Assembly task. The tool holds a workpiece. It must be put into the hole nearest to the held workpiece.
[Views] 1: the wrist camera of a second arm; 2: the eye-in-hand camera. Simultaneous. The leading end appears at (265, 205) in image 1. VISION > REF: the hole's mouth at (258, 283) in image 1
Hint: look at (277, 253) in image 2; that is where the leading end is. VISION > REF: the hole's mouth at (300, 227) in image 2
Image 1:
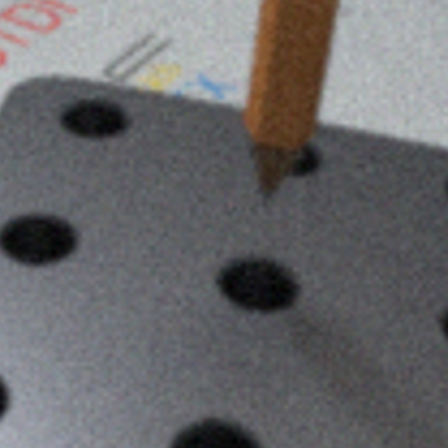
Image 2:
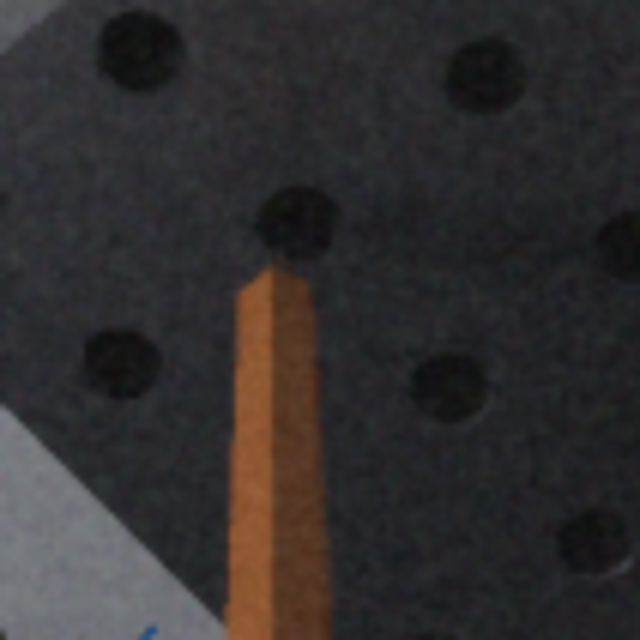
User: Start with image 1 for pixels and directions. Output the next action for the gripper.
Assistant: Shift the workpiece 1 mm right and 3 mm toward the camera. Then guide it straight in.
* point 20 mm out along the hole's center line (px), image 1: (280, 162)
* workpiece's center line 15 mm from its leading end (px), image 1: (282, 110)
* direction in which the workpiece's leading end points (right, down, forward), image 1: [-0.03, 0.74, 0.67]
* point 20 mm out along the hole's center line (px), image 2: (302, 305)
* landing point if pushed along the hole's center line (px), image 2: (277, 214)
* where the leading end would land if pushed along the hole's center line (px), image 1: (254, 266)
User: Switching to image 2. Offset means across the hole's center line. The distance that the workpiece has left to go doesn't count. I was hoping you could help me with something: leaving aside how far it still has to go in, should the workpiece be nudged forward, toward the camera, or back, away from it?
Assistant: back
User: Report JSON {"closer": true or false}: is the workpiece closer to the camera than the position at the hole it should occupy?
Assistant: {"closer": true}
